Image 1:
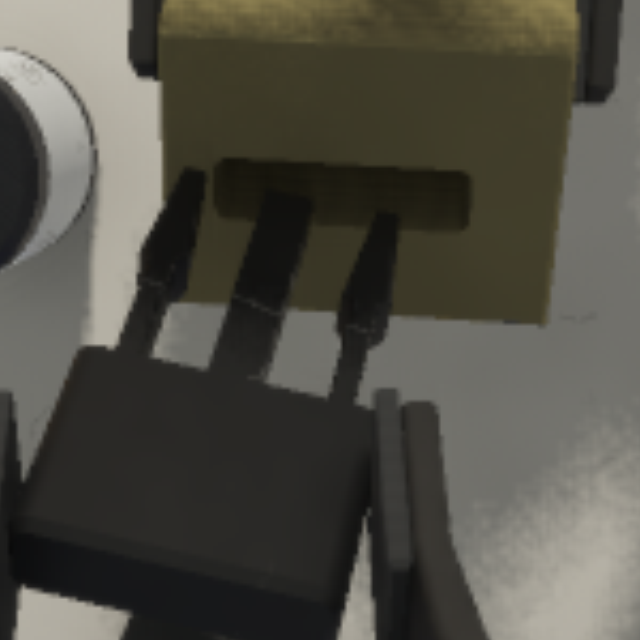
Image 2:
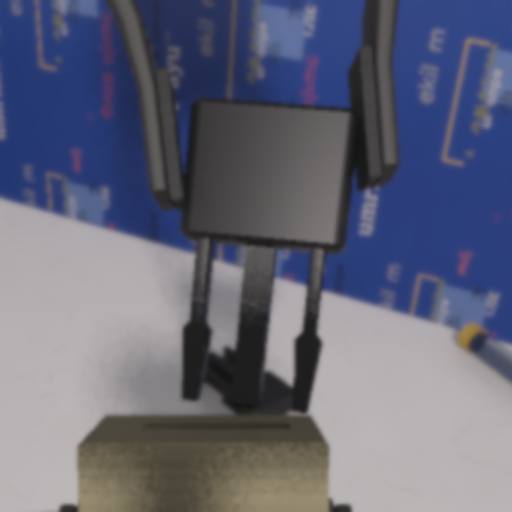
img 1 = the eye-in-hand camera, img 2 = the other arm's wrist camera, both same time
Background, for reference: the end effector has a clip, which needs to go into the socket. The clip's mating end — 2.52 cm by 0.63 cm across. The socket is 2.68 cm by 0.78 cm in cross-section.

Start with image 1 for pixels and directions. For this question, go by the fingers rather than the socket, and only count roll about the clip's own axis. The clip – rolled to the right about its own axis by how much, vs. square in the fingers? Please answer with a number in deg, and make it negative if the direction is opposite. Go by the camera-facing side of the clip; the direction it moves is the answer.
7
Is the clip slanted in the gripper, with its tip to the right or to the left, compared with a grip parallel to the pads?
Right
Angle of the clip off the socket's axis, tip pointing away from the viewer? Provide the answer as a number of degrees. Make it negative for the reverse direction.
-4
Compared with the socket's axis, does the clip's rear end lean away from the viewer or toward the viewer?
Away
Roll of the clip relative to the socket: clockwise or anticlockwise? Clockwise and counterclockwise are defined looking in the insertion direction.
Clockwise
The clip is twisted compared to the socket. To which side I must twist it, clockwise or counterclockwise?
Counterclockwise
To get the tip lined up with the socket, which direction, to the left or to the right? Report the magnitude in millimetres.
5.3 mm right
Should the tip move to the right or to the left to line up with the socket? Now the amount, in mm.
5.3 mm right
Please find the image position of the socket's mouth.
(341, 195)
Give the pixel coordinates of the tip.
(287, 213)
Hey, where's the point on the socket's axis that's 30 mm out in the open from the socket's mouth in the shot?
(319, 378)
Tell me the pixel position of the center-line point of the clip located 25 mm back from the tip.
(236, 378)
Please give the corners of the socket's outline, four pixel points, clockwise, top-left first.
(213, 156), (473, 171), (468, 234), (214, 218)
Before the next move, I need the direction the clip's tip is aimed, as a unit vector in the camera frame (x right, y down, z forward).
[0.20, -0.66, 0.72]
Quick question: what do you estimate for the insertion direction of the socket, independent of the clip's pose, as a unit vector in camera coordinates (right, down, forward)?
[0.10, -0.62, 0.78]
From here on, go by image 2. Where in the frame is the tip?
(245, 406)
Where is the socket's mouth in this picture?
(216, 425)
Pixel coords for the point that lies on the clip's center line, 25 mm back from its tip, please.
(260, 265)
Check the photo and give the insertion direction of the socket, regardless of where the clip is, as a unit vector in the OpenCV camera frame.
[0.00, 0.98, 0.22]
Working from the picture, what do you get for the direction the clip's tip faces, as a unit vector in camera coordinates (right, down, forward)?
[-0.10, 0.98, 0.15]
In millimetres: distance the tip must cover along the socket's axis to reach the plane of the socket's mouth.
3.6 mm
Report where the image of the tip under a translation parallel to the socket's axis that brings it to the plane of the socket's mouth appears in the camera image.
(245, 425)
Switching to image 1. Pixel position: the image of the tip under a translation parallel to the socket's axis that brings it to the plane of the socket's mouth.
(291, 194)
